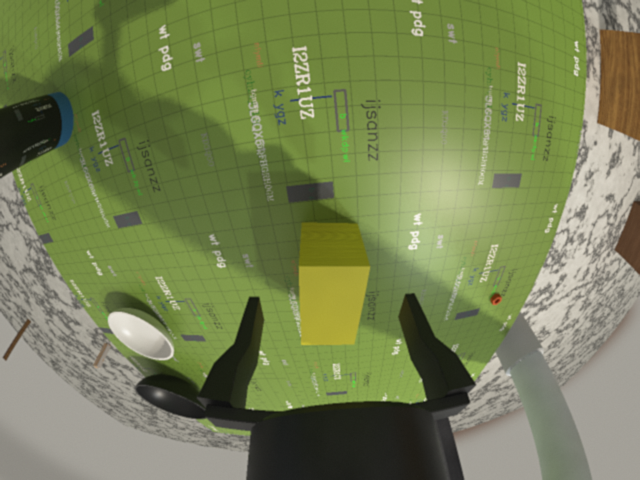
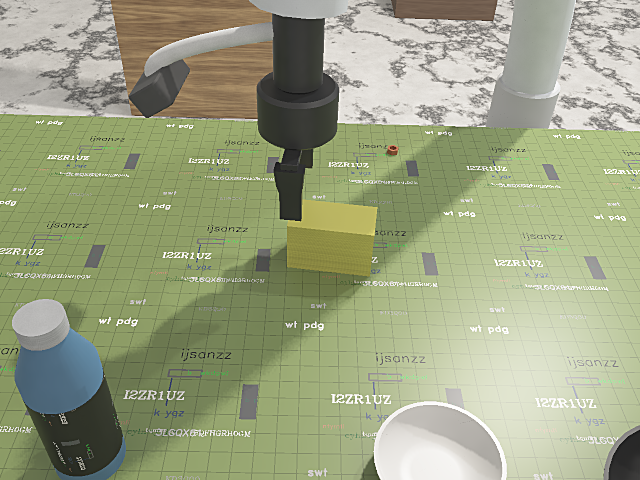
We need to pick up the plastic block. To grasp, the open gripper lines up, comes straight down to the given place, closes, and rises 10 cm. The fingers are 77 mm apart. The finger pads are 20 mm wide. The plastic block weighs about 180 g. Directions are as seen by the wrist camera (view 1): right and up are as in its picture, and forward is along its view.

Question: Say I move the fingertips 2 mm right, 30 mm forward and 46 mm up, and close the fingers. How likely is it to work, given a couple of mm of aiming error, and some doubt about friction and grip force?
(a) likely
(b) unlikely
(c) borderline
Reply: b

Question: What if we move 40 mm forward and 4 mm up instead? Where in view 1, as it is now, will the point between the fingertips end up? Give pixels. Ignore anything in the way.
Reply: (330, 287)

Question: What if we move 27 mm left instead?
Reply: (283, 308)

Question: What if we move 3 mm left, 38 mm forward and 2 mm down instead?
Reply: (326, 298)

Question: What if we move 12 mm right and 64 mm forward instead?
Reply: (344, 287)

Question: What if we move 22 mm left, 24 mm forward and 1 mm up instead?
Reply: (296, 296)

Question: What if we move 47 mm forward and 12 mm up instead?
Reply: (329, 275)

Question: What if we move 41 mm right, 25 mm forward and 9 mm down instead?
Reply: (394, 310)

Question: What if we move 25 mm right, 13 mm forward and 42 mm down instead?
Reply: (370, 366)
